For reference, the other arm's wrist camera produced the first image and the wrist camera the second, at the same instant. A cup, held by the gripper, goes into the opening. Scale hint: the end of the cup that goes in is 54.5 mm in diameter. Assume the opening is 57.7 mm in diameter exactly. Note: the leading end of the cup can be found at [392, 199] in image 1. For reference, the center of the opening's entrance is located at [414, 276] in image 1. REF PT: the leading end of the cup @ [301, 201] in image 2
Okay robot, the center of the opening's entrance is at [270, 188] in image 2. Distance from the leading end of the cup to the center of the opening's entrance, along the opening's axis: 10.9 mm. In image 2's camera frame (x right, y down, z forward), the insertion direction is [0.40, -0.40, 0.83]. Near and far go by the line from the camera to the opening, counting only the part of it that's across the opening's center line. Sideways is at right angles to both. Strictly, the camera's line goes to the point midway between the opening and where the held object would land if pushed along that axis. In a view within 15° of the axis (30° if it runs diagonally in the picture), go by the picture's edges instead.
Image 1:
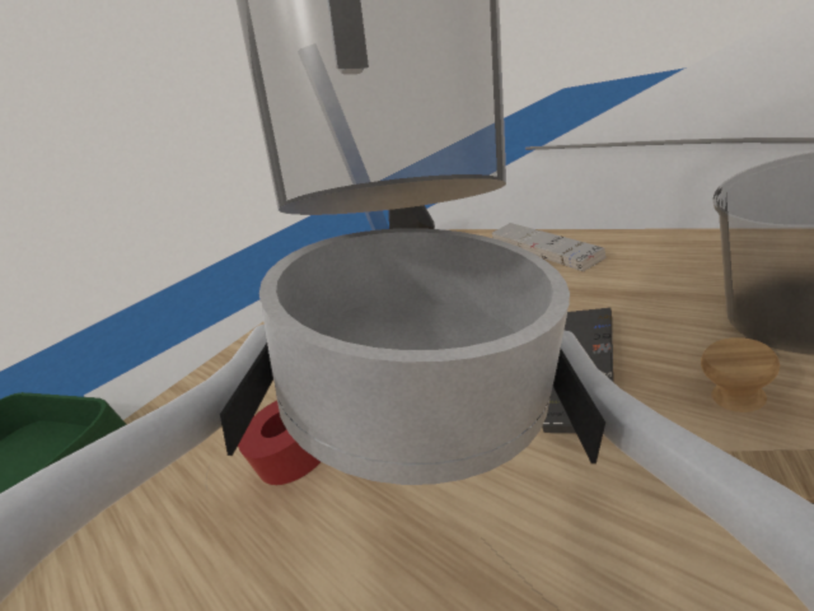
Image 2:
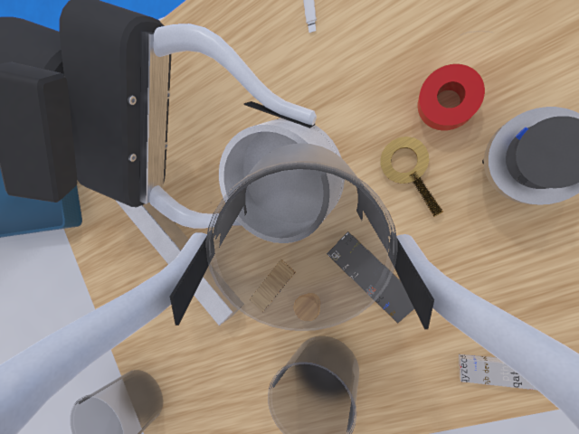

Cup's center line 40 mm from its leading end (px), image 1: [371, 23]
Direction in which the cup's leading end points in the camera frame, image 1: [0.12, 0.98, 0.15]
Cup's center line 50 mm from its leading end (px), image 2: [300, 253]
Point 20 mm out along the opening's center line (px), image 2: [251, 201]
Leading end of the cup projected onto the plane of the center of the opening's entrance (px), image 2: [309, 194]
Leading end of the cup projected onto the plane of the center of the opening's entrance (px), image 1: [393, 242]
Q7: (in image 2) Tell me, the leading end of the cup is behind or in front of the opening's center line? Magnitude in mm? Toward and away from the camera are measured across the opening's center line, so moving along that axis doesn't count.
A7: In front, 15.9 mm
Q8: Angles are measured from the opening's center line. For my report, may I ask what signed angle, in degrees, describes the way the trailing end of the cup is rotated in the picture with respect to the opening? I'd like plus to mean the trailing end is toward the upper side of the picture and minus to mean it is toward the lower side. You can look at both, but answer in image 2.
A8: -13°
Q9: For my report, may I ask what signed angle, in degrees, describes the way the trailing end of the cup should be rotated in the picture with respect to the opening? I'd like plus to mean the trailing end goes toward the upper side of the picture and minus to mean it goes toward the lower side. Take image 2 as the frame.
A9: +13°
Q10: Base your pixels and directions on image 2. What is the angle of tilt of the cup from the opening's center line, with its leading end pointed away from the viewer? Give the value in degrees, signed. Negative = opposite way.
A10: 18
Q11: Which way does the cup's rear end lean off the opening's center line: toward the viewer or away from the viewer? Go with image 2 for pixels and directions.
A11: Toward
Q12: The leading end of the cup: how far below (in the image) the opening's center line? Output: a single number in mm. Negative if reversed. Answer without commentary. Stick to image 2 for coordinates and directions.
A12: 14.6
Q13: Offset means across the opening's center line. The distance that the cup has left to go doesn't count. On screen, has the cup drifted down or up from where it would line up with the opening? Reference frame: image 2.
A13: Down
